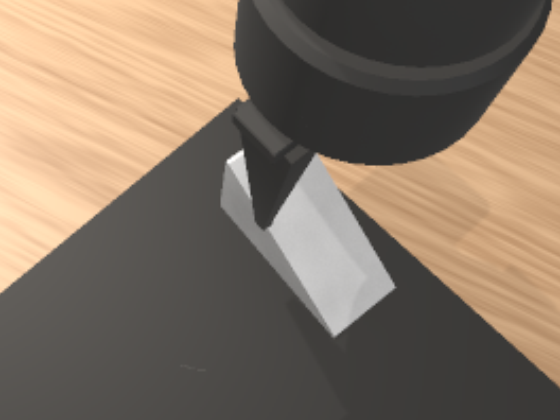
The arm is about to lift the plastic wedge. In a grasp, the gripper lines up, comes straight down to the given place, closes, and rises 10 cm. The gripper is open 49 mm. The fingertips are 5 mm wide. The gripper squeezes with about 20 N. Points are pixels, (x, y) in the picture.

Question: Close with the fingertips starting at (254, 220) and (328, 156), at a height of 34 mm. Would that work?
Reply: Yes.
